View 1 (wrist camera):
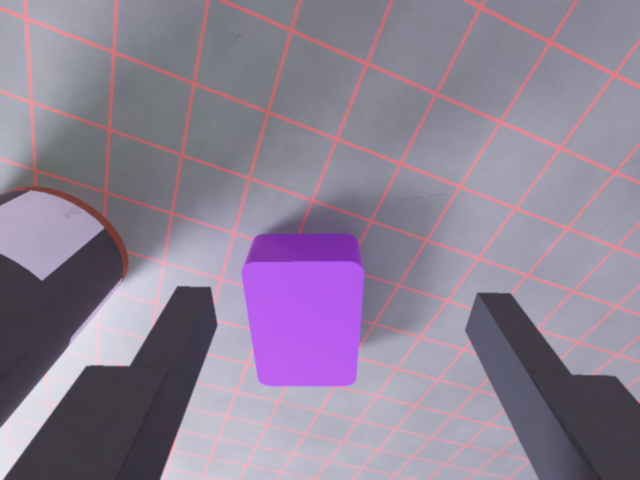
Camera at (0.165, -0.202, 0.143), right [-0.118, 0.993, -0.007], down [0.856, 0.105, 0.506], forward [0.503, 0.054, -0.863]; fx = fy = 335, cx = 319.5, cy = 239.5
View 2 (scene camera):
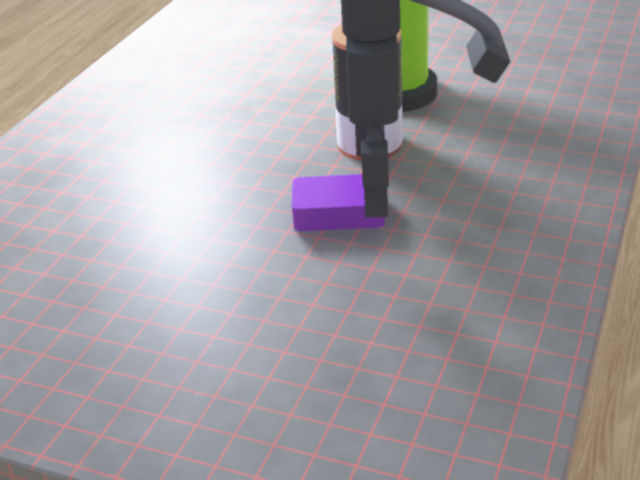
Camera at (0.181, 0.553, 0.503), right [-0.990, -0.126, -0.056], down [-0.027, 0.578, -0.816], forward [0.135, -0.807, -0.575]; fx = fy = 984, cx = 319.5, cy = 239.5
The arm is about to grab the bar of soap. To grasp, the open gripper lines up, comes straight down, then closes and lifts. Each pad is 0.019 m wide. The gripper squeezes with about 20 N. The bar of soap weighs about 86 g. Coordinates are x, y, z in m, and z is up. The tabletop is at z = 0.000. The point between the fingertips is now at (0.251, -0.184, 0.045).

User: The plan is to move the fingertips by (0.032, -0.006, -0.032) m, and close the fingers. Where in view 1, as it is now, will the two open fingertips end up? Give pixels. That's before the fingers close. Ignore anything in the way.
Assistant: (223, 309) and (414, 313)

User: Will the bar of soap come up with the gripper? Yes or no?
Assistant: Yes

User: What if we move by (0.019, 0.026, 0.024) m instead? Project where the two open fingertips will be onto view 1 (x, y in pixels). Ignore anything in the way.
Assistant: (271, 398) and (547, 403)

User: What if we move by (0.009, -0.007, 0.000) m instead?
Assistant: (197, 319) and (444, 324)

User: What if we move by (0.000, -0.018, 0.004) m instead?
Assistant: (164, 308) and (427, 314)

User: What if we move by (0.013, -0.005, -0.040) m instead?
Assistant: (228, 270) and (421, 274)

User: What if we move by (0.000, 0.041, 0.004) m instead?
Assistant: (321, 321) and (577, 326)

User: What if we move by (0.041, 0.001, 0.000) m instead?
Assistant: (222, 375) and (441, 379)

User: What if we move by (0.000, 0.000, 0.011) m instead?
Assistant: (207, 324) and (480, 330)
